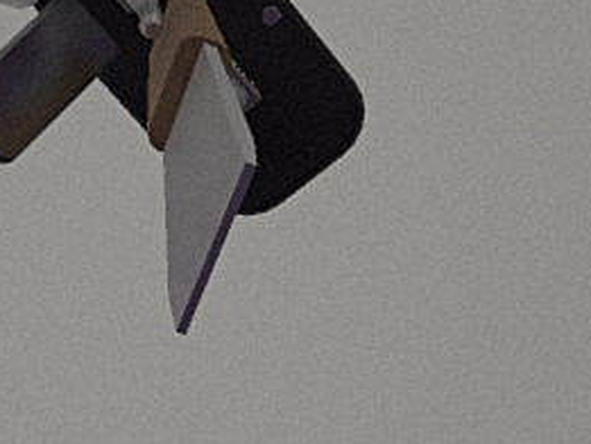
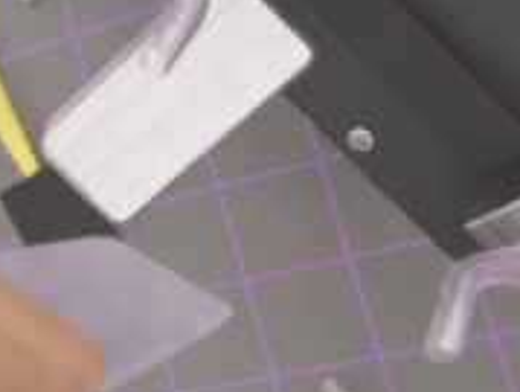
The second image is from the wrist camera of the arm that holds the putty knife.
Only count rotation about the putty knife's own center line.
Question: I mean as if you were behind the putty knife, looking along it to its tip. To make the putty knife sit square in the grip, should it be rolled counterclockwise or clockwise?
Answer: counterclockwise

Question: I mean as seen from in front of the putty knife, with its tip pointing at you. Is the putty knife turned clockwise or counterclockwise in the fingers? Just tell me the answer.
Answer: counterclockwise

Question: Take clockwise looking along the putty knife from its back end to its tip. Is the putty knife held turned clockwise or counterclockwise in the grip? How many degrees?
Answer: clockwise, 29 degrees

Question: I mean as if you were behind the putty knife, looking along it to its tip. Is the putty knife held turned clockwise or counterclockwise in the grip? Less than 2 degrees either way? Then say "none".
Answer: clockwise
